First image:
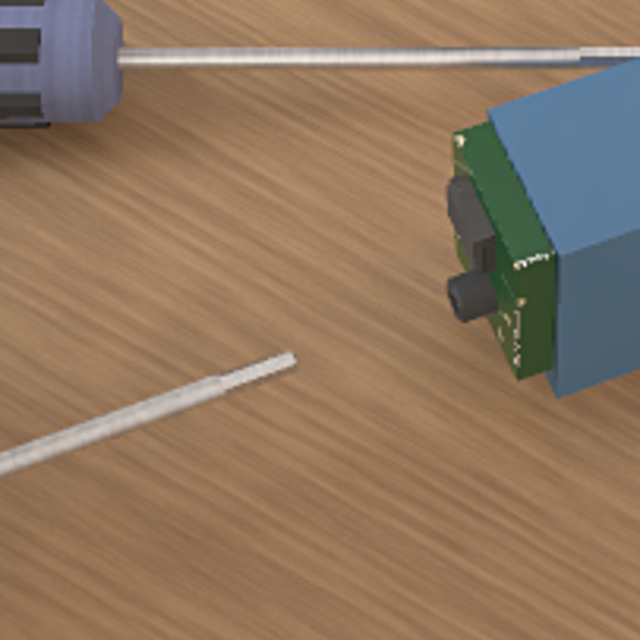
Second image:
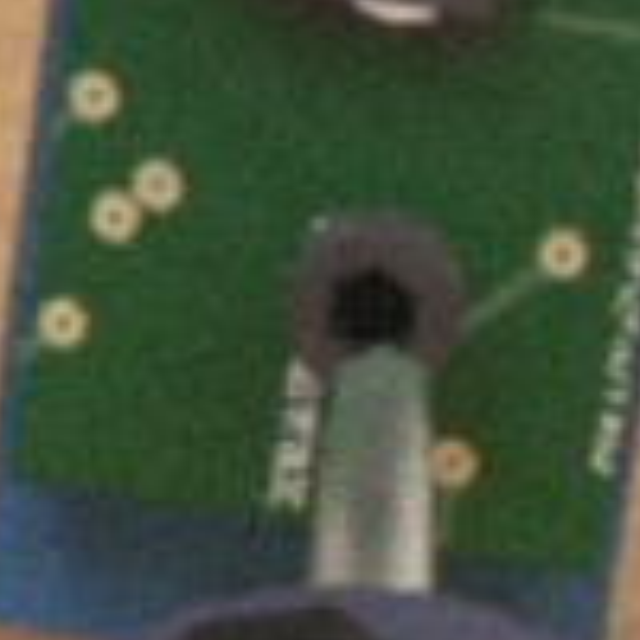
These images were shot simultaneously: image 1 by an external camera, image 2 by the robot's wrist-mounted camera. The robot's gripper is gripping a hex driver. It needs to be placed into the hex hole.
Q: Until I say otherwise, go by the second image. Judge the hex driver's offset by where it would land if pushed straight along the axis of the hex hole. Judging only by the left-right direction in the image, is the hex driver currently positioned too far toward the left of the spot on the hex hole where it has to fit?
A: No

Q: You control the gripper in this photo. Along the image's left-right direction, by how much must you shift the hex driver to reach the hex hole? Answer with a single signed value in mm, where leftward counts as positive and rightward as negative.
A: +1 mm

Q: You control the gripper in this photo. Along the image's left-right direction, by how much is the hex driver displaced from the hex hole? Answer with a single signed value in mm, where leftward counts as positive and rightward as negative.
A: -1 mm

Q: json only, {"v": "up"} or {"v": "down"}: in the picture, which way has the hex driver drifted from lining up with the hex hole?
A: {"v": "up"}

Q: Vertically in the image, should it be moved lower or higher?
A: Lower

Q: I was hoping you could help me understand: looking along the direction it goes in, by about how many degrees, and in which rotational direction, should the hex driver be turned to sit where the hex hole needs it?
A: 9° clockwise

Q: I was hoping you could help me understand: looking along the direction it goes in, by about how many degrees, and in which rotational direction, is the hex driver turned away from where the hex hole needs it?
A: 9° counterclockwise
